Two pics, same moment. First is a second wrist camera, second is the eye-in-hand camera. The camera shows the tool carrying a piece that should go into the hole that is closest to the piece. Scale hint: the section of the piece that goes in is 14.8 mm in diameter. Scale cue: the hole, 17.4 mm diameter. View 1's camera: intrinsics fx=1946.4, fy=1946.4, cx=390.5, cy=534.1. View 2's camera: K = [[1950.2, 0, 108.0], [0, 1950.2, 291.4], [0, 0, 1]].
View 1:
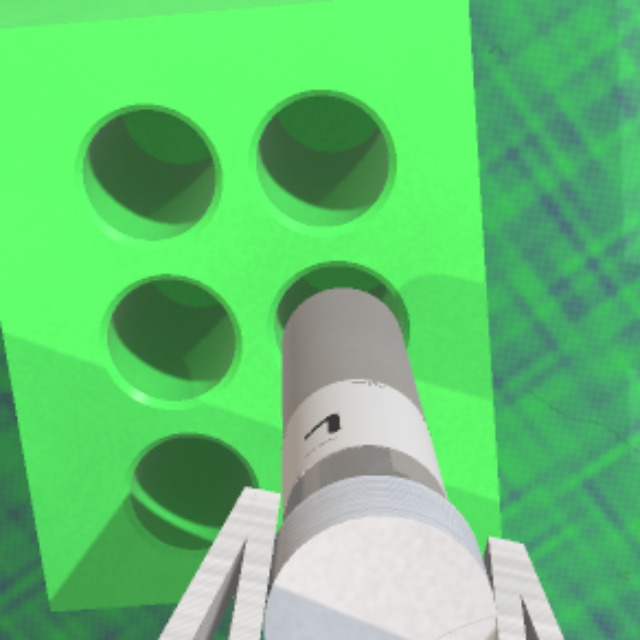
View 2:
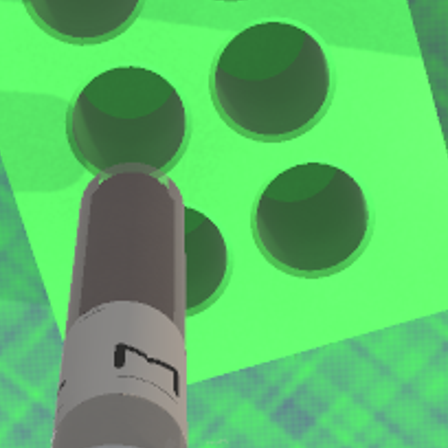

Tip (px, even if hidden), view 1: (342, 346)
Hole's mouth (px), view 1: (338, 330)
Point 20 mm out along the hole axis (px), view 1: (335, 382)
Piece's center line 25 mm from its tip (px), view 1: (349, 397)
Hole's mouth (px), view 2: (128, 124)
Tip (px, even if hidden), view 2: (132, 208)
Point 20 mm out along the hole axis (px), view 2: (129, 155)
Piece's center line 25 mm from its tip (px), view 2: (128, 282)
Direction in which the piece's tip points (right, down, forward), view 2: [0.03, -0.42, 0.91]
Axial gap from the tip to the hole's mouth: 24.8 mm
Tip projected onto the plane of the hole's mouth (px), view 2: (131, 165)
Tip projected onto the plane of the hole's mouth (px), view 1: (345, 284)

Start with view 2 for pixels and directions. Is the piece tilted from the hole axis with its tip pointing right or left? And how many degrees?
1.5° right

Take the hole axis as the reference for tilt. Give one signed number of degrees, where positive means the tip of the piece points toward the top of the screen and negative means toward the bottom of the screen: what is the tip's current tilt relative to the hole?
6.8

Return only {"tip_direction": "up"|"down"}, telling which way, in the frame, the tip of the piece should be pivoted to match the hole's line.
{"tip_direction": "down"}

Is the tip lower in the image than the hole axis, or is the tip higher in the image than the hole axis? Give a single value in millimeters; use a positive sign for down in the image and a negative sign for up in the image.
6.5

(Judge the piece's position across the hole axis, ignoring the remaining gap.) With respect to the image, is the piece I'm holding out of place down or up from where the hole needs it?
down

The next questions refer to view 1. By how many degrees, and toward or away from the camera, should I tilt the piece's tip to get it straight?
6.5 degrees, toward the camera.

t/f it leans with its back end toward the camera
true
